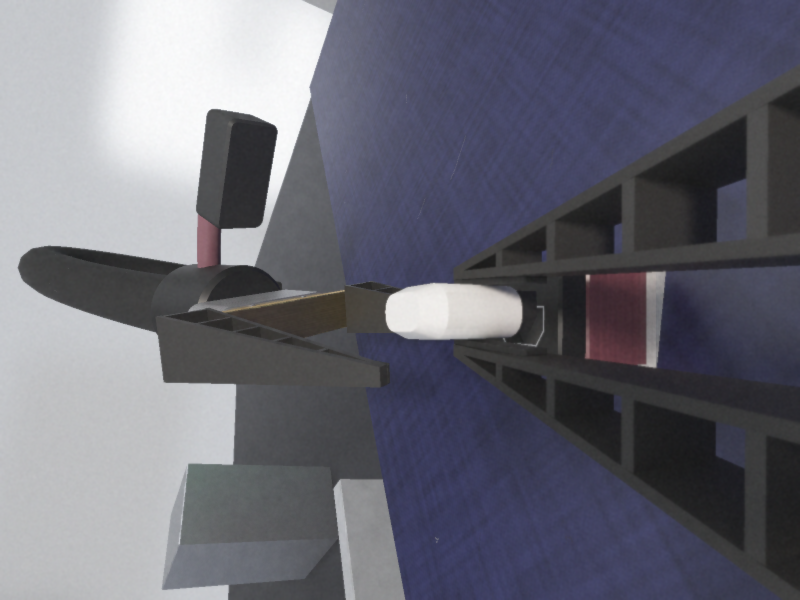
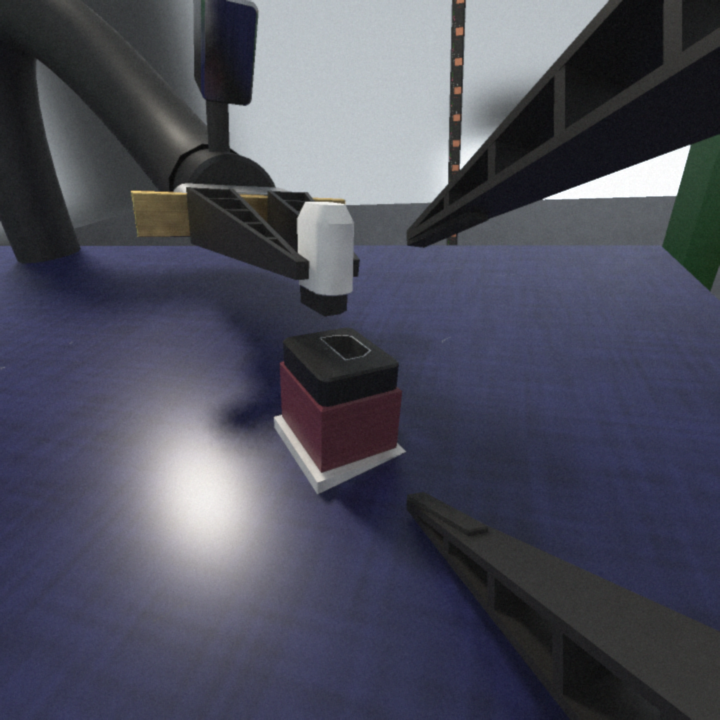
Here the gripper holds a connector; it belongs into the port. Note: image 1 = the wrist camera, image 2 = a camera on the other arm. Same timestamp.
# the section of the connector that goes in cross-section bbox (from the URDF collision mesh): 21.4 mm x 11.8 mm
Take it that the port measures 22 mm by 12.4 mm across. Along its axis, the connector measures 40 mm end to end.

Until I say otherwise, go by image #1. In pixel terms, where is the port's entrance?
[520, 325]
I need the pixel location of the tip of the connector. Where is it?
[512, 312]
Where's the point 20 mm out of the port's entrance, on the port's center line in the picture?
[472, 325]
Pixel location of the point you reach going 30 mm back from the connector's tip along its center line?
[431, 312]
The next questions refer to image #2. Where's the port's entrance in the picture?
[346, 345]
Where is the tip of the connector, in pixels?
[325, 307]
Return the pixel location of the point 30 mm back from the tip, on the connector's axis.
[324, 230]
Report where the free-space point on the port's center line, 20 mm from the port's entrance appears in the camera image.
[348, 297]
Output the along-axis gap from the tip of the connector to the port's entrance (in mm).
12.9 mm
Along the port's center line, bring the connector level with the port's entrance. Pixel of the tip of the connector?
[324, 337]
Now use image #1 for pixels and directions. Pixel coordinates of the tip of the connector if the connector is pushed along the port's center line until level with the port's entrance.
[544, 313]
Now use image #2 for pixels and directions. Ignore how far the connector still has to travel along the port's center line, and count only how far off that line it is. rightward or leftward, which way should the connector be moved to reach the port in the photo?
rightward
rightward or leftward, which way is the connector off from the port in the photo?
leftward
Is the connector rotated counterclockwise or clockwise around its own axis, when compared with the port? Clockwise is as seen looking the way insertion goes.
Counterclockwise
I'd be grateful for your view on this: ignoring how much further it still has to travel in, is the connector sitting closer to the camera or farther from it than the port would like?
farther
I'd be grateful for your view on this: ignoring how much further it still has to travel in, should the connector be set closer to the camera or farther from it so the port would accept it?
closer
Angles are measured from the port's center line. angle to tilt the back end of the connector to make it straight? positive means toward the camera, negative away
+3.0°
